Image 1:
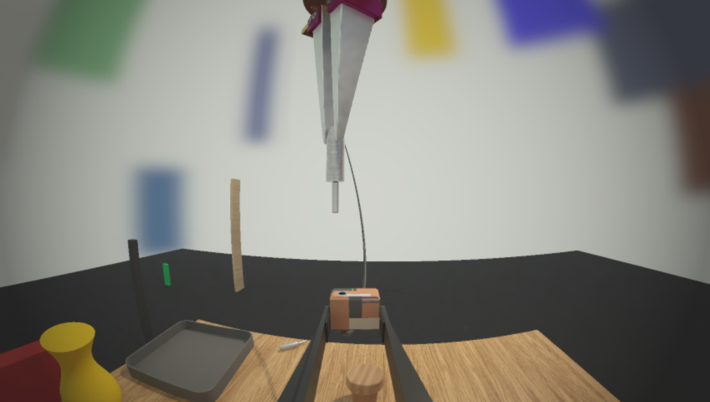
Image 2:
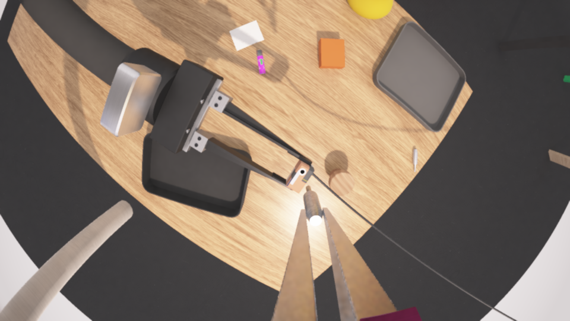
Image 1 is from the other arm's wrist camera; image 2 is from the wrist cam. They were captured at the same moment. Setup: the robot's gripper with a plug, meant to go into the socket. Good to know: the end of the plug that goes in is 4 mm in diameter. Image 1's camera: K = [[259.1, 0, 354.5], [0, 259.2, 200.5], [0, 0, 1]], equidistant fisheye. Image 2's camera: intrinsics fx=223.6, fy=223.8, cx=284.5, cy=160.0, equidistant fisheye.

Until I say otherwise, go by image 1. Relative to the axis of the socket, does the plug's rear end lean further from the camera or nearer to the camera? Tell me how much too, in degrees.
further, 2 deg
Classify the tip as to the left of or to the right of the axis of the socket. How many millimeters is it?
left, 4 mm
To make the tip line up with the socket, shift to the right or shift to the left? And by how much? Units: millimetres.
right, 4 mm
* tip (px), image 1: (335, 212)
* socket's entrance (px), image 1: (342, 293)
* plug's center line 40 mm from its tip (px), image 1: (335, 144)
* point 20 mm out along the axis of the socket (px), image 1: (341, 262)
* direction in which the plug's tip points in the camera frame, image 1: [0.00, 1.00, 0.00]
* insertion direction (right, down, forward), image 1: [0.00, 1.00, 0.03]
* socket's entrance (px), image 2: (302, 171)
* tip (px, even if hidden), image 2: (308, 187)
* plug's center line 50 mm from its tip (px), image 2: (315, 220)
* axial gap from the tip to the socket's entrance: 49 mm
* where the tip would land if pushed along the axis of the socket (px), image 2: (305, 169)
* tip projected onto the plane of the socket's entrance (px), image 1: (336, 292)
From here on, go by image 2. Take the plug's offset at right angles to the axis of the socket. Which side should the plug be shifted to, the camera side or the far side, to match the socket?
The far side, 2 mm.
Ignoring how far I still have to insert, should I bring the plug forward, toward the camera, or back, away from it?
I should bring it back.
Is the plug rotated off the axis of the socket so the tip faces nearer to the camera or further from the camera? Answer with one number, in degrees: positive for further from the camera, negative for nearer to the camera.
-1
